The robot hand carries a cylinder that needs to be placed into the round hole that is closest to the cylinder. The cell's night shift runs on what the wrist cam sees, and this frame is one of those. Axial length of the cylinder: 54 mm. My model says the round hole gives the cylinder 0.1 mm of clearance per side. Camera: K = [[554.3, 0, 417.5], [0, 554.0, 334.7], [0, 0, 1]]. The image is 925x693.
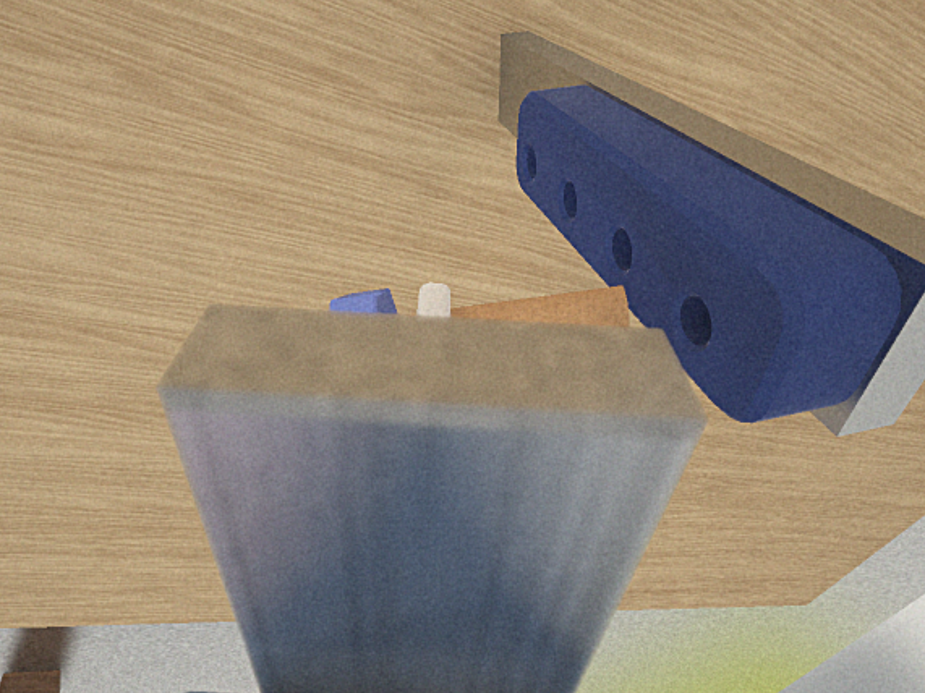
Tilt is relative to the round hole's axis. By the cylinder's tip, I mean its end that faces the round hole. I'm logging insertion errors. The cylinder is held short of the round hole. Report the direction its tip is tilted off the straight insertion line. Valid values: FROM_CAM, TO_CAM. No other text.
TO_CAM
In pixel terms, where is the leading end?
[624, 310]
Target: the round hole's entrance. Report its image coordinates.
[690, 321]
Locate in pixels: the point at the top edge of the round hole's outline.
[685, 296]
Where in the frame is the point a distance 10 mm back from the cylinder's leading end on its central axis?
[568, 317]
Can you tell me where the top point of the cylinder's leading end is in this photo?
[621, 285]
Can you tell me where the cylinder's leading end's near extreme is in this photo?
[628, 308]
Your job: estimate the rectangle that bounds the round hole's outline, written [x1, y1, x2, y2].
[675, 296, 707, 346]
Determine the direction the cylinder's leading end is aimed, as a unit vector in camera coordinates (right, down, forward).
[0.97, -0.12, -0.21]
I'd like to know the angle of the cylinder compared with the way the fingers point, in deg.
92.6
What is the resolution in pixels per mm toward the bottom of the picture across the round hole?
5.4
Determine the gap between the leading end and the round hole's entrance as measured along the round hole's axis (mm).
12
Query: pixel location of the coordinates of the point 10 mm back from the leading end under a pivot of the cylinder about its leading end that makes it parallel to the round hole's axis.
[573, 319]
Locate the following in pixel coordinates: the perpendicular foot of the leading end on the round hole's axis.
[629, 333]
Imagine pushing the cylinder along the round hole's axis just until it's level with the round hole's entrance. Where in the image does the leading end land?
[685, 299]
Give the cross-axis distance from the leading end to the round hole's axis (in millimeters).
4
